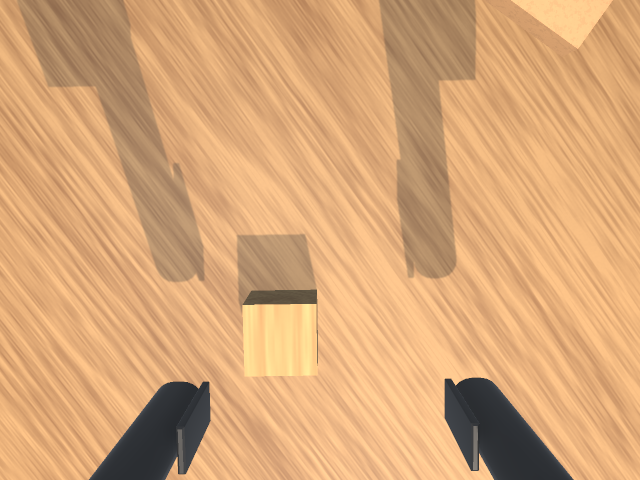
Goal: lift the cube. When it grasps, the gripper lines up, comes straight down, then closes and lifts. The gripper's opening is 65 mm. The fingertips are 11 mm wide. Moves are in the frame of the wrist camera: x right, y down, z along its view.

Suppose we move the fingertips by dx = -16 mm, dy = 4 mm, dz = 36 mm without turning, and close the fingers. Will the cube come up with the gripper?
No.
